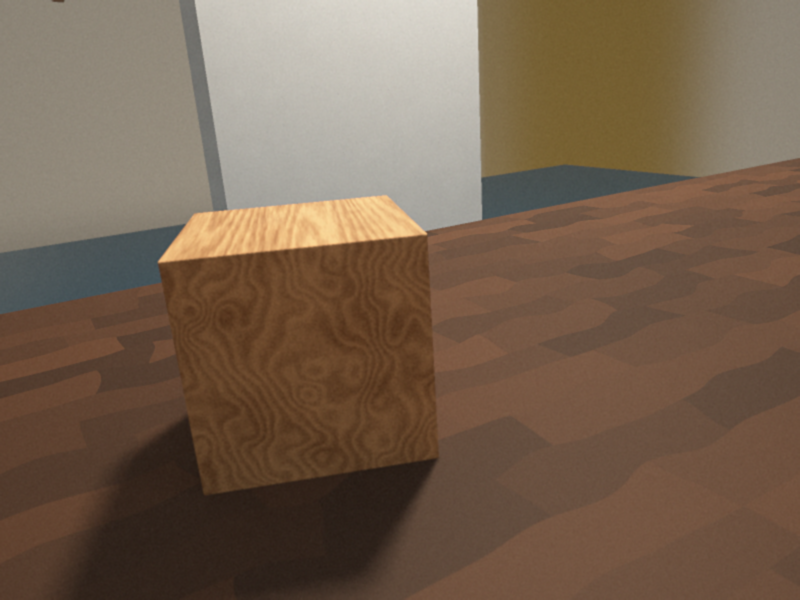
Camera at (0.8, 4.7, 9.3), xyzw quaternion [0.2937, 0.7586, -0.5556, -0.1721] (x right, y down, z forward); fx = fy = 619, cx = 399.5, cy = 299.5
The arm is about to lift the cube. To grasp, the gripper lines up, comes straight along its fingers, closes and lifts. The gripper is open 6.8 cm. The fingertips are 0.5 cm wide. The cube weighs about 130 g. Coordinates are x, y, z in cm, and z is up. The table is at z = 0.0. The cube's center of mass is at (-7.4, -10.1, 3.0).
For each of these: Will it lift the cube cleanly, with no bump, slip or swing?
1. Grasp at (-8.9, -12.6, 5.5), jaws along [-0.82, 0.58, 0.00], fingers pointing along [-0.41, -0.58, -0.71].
Yes
